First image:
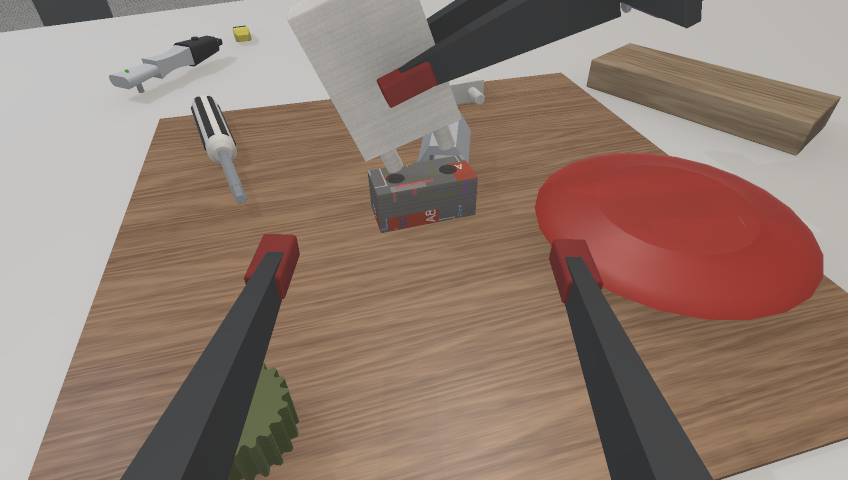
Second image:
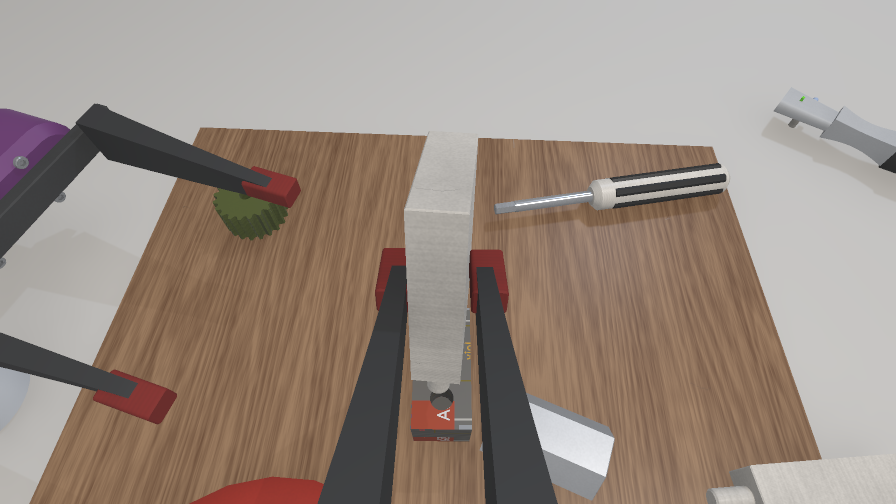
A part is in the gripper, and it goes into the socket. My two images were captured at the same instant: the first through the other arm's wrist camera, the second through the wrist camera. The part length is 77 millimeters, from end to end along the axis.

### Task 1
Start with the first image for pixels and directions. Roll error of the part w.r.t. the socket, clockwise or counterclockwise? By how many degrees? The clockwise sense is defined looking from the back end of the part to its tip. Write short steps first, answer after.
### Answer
Across its tip, its midline runs from [388, 171] to [454, 142]
Matched to the socket, that would run from [389, 173] to [453, 141]
So it's rolled about 5° clockwise
Answer: Clockwise, 5°
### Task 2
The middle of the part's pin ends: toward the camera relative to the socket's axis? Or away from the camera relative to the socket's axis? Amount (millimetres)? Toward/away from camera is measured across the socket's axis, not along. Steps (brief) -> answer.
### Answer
The first image: tip at [421, 157], socket at [422, 173]
The second image: tip at [442, 356], socket at [442, 364]
Let g be the gap along the axis, d the offset away from the first image's camera, and s the offset to the right in the first image
s ≈ 0.0 mm
In the first image it looks 7.4 mm out along the axis: 0.85 g + 0.53 d = 7.4
In the second image it looks 0.1 mm across the axis (right is positive): 0.96 d - 0.29 s = 0.1
Solving: g = 8.6 mm, d = 0.1 mm
Answer: Away, 0.1 mm
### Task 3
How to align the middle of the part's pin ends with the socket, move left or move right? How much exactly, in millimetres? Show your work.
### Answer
Tip at [421, 157], socket at [422, 173]
Gap along the axis ≈ 8.7 mm
Pushed straight in, it lands at [422, 173]
Its miss has a component of 0.0 px right
Scale that way ≈ 2.14 px/mm
Offset = 0.0 / 2.14 = 0.0 mm
Answer: 0.0 mm
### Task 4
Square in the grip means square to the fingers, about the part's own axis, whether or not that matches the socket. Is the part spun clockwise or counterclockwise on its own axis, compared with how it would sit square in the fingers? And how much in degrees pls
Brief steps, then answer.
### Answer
Across its tip, its midline runs from [388, 171] to [454, 142]
Square in the fingers, that would run from [389, 173] to [453, 141]
So it's rolled about 5° clockwise
Answer: Clockwise, 5°
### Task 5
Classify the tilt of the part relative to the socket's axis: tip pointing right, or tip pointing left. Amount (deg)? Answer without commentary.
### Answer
Right, 19°
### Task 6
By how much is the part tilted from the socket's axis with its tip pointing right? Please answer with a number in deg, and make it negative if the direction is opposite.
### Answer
+19
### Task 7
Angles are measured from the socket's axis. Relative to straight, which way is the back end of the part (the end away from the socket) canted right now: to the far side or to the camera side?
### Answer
Camera side
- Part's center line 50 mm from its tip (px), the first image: [376, 57]
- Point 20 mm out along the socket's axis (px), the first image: [421, 135]
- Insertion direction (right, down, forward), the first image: [0.01, 0.77, 0.64]
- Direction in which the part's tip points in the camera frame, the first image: [0.34, 0.66, 0.67]
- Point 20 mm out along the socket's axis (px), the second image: [442, 344]
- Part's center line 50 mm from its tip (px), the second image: [444, 246]
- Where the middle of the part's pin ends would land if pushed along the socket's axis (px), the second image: [442, 364]
